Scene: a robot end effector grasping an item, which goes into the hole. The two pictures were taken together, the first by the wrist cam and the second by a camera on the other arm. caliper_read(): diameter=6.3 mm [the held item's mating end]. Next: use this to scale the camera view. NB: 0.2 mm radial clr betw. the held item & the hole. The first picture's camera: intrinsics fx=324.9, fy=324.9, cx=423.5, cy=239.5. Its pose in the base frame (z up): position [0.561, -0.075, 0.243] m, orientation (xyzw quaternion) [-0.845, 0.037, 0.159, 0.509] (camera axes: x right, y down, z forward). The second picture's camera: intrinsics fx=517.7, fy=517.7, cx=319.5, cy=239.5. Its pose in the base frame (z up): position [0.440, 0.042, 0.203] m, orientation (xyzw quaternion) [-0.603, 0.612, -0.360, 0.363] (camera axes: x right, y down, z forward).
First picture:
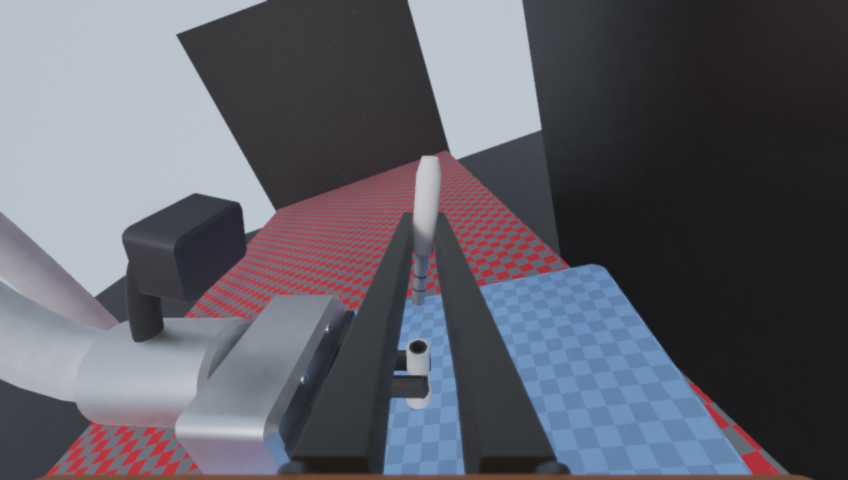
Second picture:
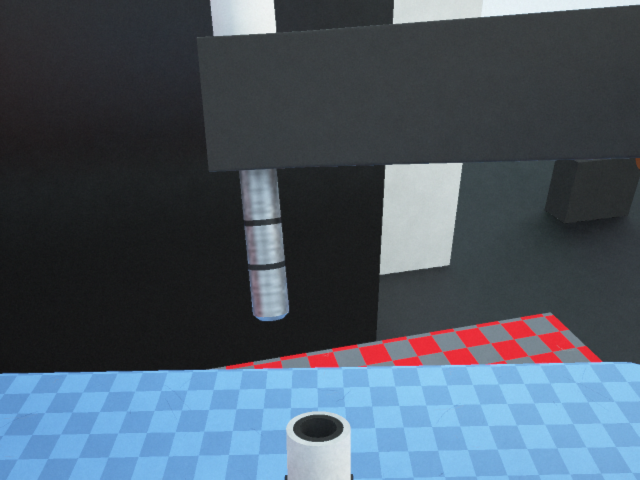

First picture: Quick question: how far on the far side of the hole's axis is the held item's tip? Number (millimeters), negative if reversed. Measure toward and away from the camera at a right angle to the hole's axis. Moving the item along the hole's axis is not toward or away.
+8
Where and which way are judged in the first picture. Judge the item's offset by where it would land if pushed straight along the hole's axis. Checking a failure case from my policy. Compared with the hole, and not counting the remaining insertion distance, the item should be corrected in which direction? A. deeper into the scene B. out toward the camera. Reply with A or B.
B
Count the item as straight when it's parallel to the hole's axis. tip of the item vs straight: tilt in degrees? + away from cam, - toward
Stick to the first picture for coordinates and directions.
-3°
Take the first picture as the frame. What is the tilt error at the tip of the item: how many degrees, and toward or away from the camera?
3° toward the camera
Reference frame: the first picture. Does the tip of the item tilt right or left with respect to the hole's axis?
Left
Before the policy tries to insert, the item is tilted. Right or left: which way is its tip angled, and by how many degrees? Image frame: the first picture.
Left, 5 degrees
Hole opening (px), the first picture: (418, 347)
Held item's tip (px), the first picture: (418, 303)
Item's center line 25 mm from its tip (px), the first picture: (421, 259)
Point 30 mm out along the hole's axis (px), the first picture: (417, 300)
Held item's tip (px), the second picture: (271, 317)
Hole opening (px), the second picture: (318, 427)
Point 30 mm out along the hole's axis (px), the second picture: (316, 269)
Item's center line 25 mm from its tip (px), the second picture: (258, 174)
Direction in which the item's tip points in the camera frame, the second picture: [0.08, 0.99, 0.12]
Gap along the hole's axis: 22 mm
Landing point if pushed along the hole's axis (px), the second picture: (275, 430)
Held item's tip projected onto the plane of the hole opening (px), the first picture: (418, 335)
